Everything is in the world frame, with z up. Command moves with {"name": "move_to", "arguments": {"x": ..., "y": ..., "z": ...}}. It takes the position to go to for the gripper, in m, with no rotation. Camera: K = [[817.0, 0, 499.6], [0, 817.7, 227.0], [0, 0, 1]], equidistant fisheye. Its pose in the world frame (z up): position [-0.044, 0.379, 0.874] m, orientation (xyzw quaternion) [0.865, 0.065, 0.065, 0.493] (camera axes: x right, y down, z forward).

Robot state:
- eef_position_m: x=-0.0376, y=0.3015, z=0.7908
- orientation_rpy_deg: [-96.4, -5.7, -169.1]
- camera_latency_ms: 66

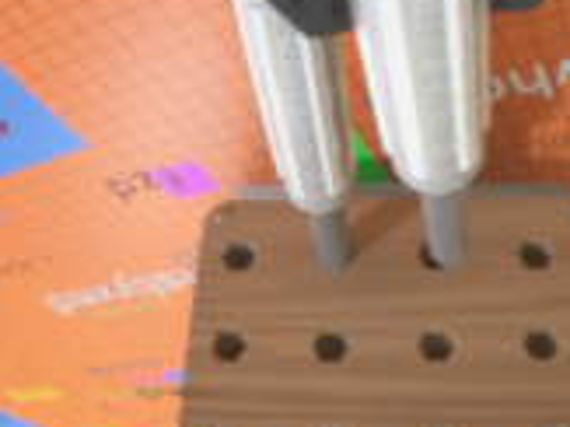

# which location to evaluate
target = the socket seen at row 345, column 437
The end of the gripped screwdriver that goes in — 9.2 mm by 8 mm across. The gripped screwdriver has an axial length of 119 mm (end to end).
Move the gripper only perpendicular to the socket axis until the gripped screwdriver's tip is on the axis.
{"name": "move_to", "arguments": {"x": -0.0410, "y": 0.3011, "z": 0.8005}}

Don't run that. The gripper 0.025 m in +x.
{"name": "move_to", "arguments": {"x": -0.0126, "y": 0.3015, "z": 0.7908}}
